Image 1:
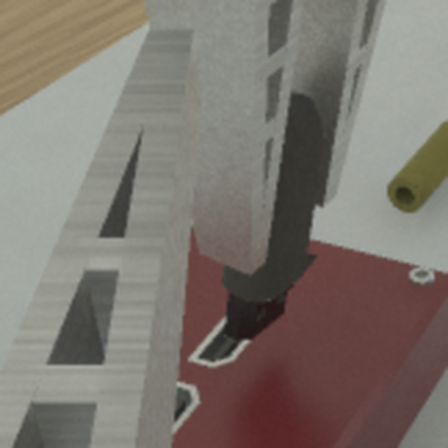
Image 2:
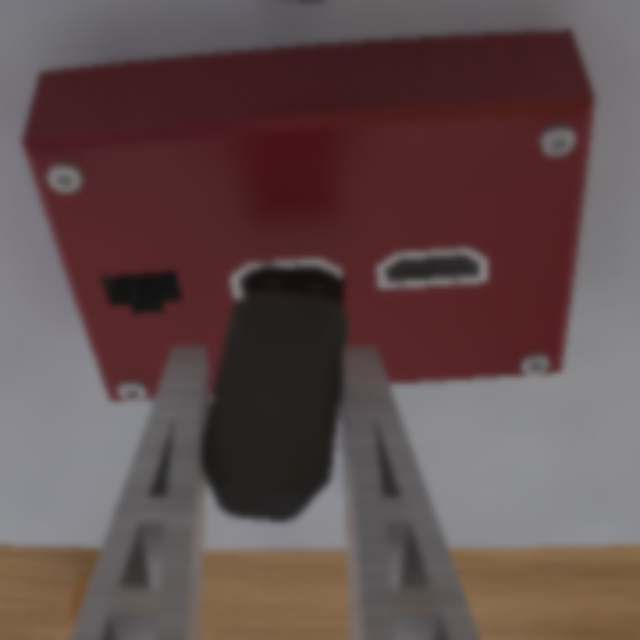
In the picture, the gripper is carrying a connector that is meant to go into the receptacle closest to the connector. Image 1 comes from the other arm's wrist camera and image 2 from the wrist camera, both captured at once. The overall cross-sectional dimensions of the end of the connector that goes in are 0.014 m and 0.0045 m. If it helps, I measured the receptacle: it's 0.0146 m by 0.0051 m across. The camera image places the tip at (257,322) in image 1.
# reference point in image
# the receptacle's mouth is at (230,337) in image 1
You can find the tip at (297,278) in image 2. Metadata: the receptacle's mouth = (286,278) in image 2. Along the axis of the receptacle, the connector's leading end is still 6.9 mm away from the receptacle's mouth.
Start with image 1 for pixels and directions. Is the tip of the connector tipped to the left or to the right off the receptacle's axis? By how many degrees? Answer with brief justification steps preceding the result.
Tip at (257,322)
20 mm back along its center line: (271,222)
If it were straight, that would be at (252,224)
The difference has a component of 19.6 px to the right
At about 6.1 px/mm, that's 19.6 / 6.1 = 3.2 mm
Its tail end leans asin(3.2 / 20) = 9° that way, so its tip points to the left
So: left, 9°

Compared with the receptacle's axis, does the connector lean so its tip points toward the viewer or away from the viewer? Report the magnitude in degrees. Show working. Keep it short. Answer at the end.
Tip at (257,322)
20 mm back along its center line: (271,222)
If it were straight, that would be at (252,224)
The difference has a component of 2.2 px away from the viewer
At about 3.39 px/mm, that's 2.2 / 3.39 = 0.6 mm
Its tail end leans asin(0.6 / 20) = 2° that way, so its tip points toward the viewer
So: toward, 2°

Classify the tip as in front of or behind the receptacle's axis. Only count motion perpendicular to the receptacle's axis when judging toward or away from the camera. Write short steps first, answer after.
Image 1: tip at (257,322), receptacle at (230,337)
Image 2: tip at (297,278), receptacle at (286,278)
Let g be the gap along the axis, d the offset away from image 1's camera, and s the offset to the right in image 1
s ≈ 4.8 mm
In image 1 it looks 2.1 mm out along the axis: 0.79 g + 0.61 d - 0.01 s = 2.1
In image 2 it looks 1.6 mm across the axis (right is positive): -0.81 d - 0.58 s = 1.6
Solving: g = 6.9 mm, d = -5.4 mm
So: in front

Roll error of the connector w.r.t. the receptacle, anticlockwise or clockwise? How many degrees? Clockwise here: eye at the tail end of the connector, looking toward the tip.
clockwise, 6°
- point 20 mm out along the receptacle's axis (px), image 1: (223,242)
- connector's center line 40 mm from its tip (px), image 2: (260,492)
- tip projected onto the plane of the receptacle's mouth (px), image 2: (296,244)
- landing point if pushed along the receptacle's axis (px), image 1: (259,354)

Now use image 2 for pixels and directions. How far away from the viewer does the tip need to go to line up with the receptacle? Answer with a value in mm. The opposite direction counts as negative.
7.1

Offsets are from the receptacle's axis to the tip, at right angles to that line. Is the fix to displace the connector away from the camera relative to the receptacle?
Yes
